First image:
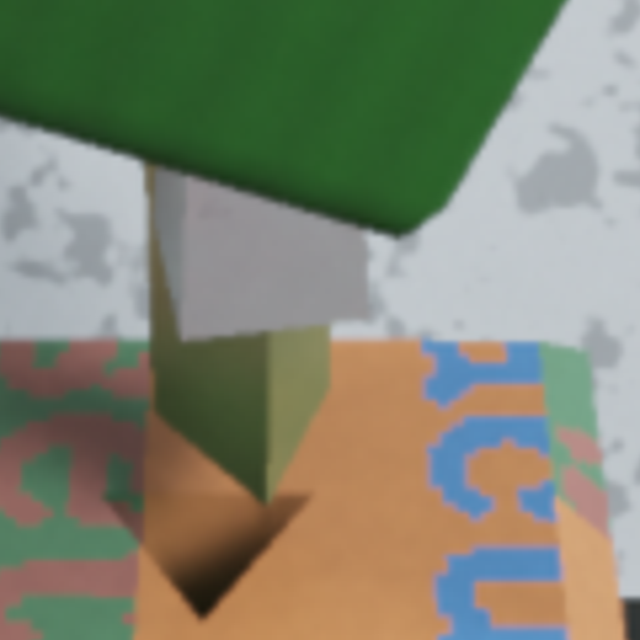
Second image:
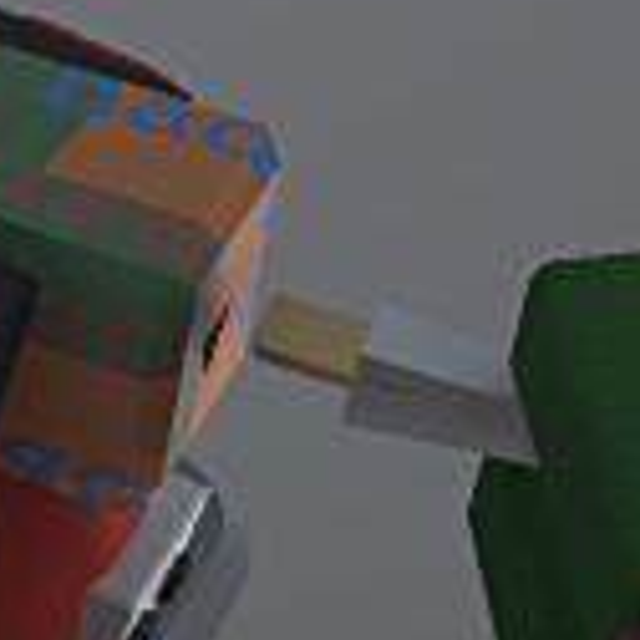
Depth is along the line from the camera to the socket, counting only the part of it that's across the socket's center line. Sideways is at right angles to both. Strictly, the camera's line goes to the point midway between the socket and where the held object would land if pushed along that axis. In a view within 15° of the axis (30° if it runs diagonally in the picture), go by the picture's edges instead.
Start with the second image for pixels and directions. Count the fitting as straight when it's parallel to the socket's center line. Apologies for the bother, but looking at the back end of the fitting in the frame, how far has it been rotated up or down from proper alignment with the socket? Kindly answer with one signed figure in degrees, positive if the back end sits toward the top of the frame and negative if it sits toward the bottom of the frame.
-2°
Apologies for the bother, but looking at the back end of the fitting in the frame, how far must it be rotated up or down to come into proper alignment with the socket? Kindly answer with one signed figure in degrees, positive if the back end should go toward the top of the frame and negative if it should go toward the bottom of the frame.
+2°
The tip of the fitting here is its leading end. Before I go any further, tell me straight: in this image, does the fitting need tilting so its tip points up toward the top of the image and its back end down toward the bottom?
No
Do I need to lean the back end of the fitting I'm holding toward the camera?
Yes.
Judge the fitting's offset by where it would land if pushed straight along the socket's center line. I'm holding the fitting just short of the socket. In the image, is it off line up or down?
up
